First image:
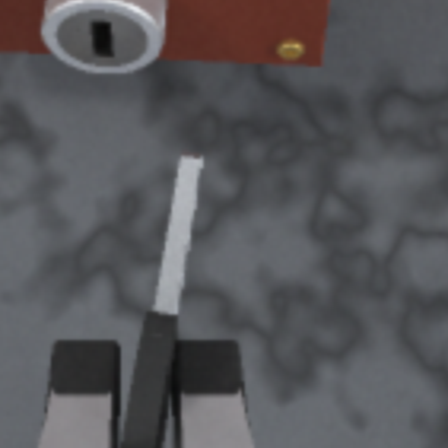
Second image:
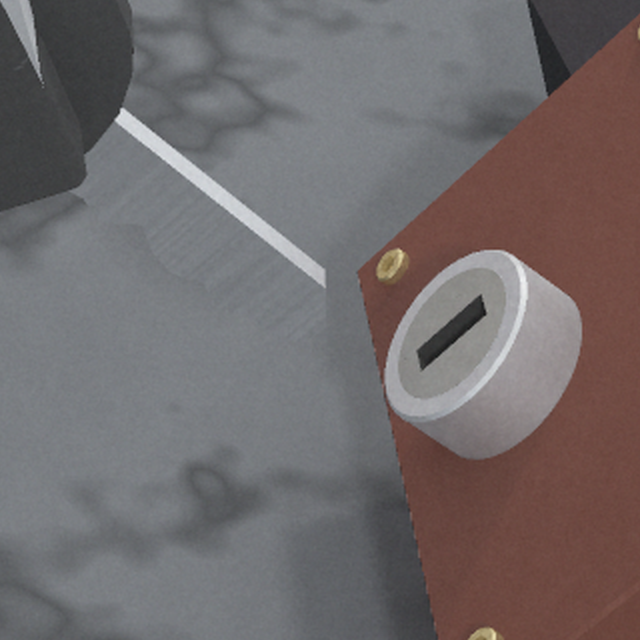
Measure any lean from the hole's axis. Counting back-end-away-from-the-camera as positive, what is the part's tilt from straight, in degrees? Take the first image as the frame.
-2 degrees

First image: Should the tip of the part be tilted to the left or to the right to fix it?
The tip should be tilted to the left.

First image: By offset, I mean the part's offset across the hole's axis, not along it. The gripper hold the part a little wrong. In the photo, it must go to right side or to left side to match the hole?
Left side

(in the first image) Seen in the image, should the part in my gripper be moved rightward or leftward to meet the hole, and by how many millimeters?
Leftward, 15 mm

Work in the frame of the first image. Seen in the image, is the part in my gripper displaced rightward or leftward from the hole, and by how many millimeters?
Rightward, 15 mm

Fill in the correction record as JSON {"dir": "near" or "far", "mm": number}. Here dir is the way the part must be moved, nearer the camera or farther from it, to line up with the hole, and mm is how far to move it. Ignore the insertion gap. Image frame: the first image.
{"dir": "far", "mm": 2}

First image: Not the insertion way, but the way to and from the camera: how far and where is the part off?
2 mm too close to the camera

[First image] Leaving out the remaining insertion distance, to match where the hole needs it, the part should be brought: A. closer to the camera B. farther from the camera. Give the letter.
B
